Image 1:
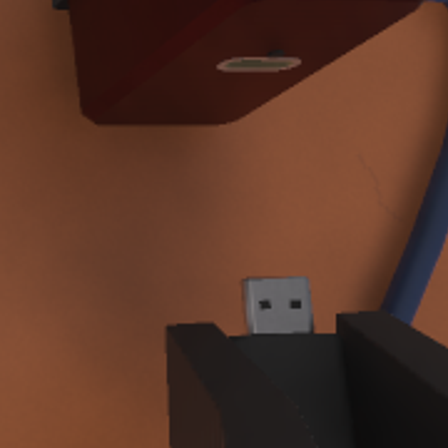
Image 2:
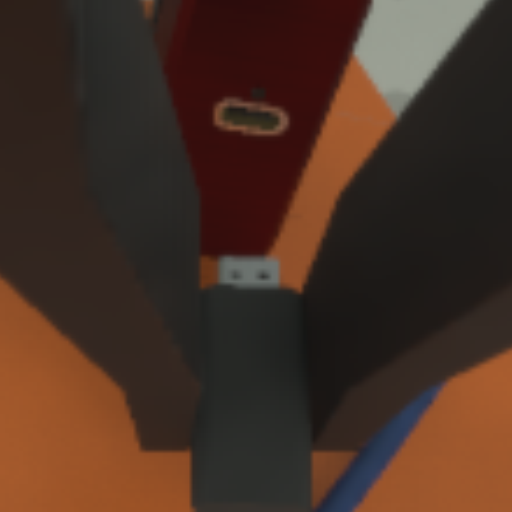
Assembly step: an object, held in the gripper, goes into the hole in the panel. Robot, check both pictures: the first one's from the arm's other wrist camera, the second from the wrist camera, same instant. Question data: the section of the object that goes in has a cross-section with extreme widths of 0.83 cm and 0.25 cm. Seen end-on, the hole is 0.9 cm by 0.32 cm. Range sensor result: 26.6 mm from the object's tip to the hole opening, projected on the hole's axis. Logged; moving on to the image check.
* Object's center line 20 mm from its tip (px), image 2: (249, 385)
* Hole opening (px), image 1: (259, 64)
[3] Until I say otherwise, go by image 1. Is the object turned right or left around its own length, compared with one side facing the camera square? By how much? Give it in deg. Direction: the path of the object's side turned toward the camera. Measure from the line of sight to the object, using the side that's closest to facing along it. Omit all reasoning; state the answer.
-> 17° right
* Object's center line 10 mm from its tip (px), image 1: (282, 361)
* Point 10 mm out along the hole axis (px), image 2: (254, 163)
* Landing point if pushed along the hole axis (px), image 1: (242, 71)
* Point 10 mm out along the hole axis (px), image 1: (271, 140)
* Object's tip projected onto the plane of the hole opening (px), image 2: (239, 134)
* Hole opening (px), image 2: (250, 118)
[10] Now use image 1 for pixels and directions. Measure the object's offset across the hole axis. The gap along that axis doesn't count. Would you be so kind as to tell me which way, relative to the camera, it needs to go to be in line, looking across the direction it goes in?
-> Toward the camera
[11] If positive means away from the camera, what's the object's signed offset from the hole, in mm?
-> +2 mm
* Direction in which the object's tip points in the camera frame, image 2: [0.04, -0.82, 0.57]
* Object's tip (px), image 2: (248, 262)
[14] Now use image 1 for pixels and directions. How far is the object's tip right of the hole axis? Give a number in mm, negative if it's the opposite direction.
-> -2
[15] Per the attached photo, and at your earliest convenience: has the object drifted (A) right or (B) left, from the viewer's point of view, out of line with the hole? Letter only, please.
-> B
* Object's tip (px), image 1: (274, 278)
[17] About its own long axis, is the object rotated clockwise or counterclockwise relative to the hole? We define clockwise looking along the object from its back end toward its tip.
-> Counterclockwise
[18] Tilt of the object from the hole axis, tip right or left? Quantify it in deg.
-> 3° right
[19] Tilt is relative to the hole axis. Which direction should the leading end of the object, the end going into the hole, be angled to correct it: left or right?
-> left
